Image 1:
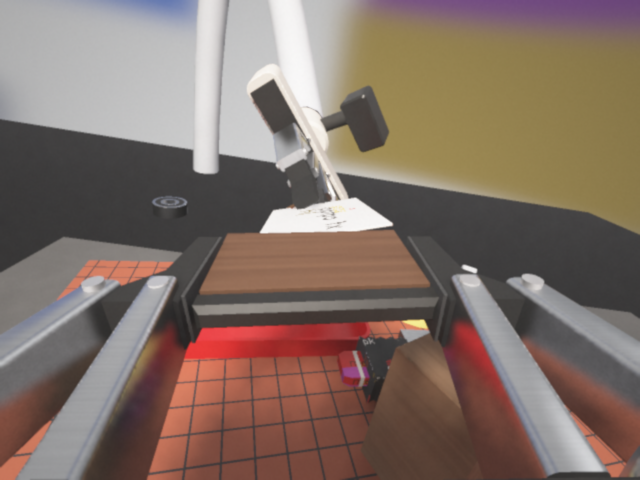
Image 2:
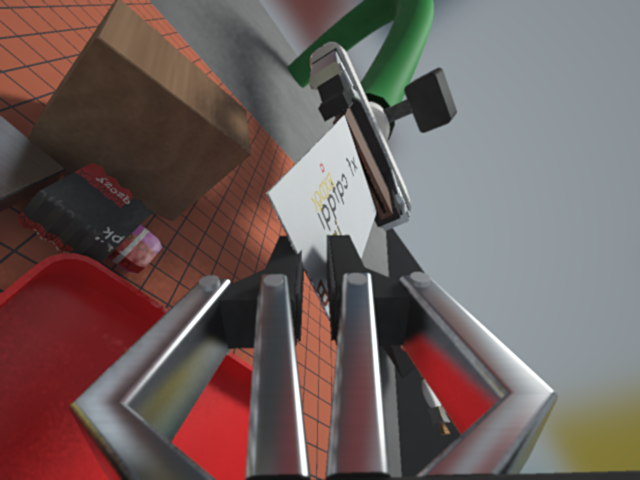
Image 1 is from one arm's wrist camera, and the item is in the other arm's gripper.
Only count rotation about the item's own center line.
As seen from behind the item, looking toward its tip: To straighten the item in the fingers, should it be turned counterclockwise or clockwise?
Clockwise
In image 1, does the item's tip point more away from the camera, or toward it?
Toward
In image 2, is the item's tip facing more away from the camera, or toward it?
Away
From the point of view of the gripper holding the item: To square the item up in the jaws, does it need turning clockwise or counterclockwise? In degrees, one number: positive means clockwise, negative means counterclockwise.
22
